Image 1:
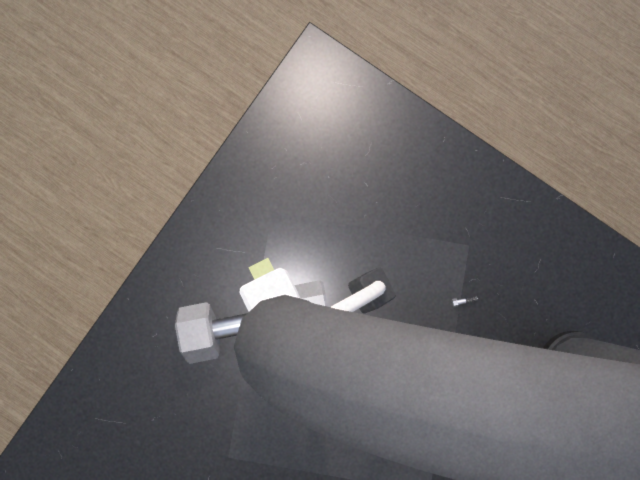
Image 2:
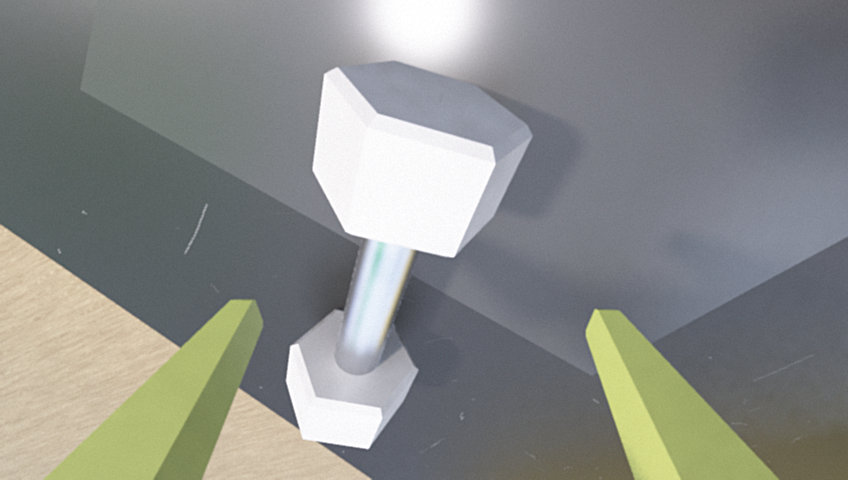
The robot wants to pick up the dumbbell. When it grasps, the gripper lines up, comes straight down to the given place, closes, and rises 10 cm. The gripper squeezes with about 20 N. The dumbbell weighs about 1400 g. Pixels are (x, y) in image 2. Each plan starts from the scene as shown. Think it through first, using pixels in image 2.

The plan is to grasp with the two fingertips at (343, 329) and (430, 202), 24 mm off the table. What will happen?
Way in: a finger hits the dumbbell at (422, 248).
Answer: A finger hits the dumbbell on the way in.

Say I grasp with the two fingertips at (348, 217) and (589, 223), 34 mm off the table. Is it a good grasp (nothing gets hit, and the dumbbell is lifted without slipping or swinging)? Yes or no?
Way in: clear.
The fingers overlap it by 26 mm from their tips.
They meet a corner or a slope.
That's too steep for friction to hold.
Answer: No
